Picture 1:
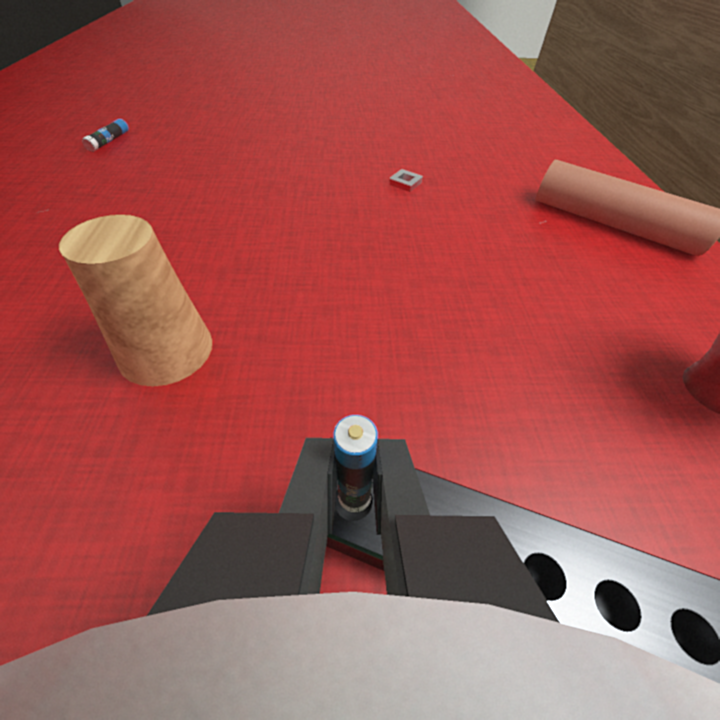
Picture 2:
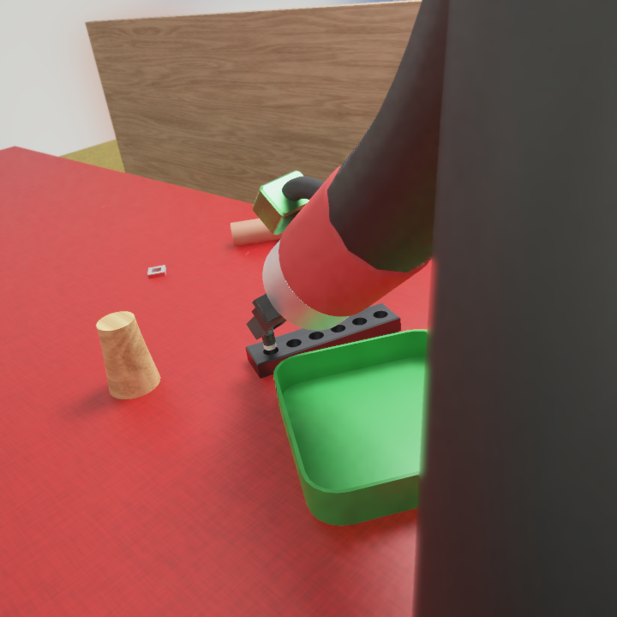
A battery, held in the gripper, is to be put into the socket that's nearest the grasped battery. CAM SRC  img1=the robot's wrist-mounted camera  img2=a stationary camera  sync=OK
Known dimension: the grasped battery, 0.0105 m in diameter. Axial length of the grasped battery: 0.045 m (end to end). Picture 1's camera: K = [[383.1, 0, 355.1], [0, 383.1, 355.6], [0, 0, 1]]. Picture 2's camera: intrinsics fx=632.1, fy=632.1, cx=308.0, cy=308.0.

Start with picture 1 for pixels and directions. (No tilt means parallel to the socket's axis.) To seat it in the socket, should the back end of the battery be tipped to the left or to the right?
right

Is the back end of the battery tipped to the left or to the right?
left
